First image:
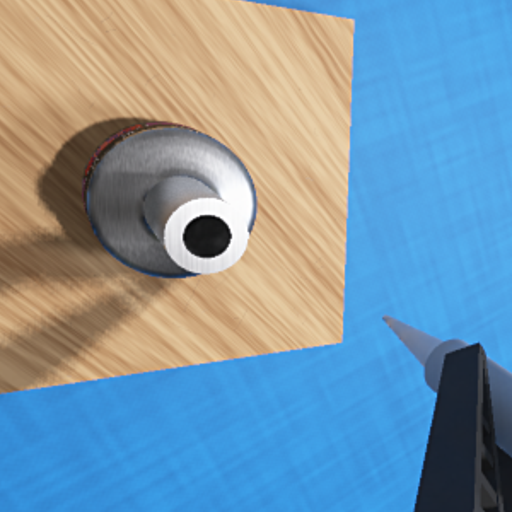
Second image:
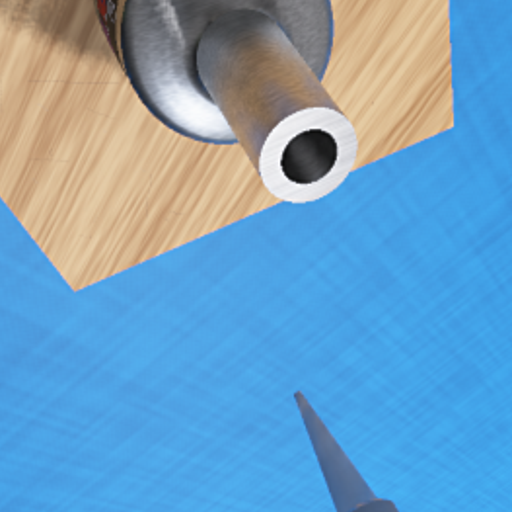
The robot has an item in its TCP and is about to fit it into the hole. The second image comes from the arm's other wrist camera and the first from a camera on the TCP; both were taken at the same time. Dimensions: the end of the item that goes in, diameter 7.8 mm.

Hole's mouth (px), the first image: (207, 236)
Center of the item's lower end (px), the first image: (385, 317)
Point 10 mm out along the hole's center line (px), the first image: (218, 248)
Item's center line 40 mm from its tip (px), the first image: (479, 388)
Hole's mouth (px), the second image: (309, 157)
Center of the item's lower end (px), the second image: (297, 393)
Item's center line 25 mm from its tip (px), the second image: (354, 500)
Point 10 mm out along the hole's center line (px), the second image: (335, 196)
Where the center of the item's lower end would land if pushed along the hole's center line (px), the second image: (267, 336)
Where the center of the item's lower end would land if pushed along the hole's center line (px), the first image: (359, 297)
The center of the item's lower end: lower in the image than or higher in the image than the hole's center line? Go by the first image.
Lower
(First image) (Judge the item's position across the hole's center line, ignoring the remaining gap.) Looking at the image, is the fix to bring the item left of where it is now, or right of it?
The fix is to bring it left.
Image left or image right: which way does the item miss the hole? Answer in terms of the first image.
Image right
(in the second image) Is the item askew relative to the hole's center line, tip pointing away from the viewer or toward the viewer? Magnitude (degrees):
0°
